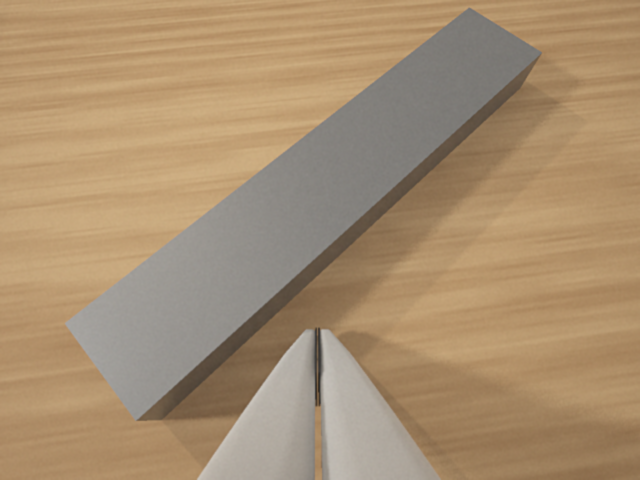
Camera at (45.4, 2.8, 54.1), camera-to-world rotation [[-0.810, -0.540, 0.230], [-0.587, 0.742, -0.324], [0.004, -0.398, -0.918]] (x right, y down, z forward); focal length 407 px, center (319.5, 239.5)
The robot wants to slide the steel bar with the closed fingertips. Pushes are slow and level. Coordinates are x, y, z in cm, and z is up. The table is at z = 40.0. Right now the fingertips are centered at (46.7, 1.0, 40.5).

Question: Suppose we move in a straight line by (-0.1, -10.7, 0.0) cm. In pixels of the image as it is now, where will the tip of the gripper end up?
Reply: (472, 130)

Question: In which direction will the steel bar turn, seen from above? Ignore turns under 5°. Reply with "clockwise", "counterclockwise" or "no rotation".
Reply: no rotation
